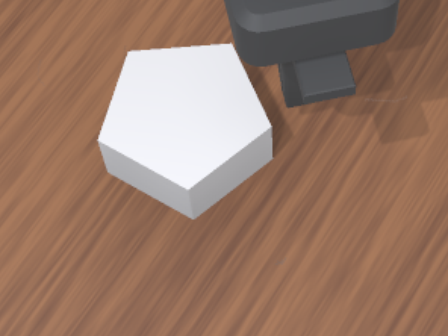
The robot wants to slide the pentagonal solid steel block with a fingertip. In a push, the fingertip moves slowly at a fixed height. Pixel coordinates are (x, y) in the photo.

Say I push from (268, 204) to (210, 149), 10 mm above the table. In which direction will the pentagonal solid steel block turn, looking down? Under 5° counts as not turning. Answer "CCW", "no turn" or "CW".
no turn
